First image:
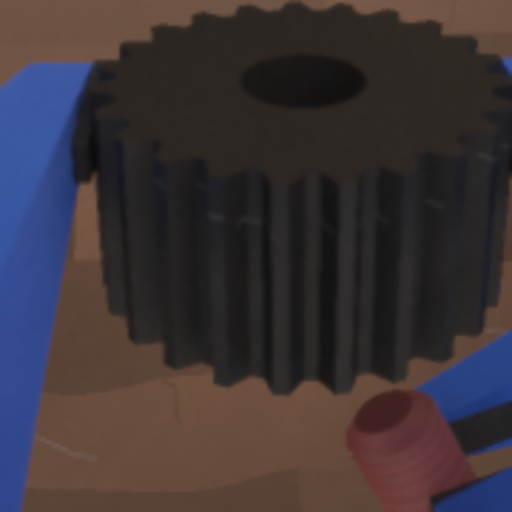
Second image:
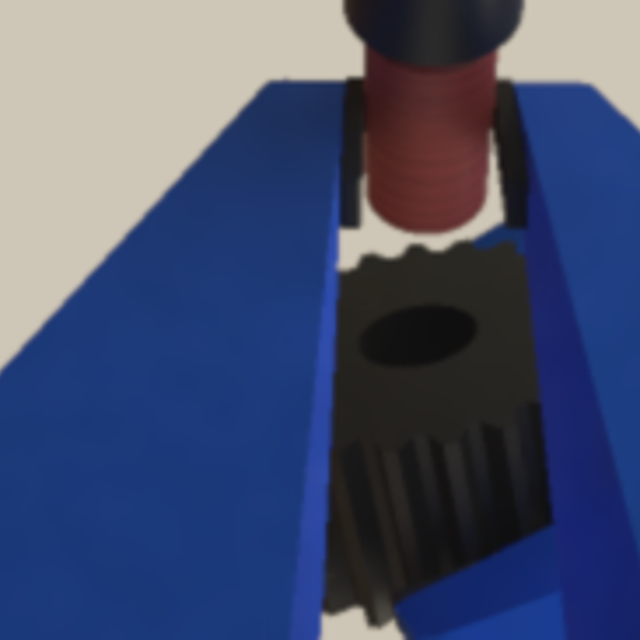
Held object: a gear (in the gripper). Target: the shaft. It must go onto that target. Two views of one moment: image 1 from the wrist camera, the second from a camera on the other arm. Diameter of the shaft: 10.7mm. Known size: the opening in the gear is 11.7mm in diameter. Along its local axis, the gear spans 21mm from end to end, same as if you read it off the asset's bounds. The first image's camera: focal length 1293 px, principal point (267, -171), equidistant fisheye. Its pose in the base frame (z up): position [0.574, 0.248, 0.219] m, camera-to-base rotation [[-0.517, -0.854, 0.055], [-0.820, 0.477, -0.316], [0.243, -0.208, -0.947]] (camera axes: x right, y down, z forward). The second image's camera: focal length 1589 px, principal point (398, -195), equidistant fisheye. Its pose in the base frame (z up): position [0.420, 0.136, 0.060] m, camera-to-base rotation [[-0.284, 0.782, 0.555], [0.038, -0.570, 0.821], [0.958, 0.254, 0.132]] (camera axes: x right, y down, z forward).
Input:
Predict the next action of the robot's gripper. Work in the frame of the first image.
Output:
Swing the gear's back end 24 deg to the left and 8 deg further from the camera, pivoting on its leading end. Then guide it straight on.

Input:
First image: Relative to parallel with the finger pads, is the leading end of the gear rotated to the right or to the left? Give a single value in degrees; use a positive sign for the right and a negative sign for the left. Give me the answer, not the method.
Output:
0
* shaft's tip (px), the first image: (383, 411)
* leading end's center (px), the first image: (302, 273)
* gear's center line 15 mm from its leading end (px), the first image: (302, 141)
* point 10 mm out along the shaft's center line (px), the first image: (344, 345)
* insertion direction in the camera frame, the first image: [0.43, 0.88, 0.20]
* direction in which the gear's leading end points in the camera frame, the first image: [0.01, 0.97, 0.24]
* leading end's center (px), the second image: (417, 335)
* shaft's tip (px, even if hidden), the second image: (425, 203)
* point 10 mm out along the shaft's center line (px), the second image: (422, 273)
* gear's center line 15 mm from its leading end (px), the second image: (441, 457)
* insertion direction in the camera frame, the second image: [0.01, -0.82, -0.57]
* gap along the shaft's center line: 2.00 cm
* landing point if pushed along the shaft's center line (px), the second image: (422, 202)
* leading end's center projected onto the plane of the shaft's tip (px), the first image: (381, 411)

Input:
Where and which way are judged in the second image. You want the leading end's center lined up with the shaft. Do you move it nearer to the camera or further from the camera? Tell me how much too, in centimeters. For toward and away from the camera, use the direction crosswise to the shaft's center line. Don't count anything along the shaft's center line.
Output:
0.01 cm nearer
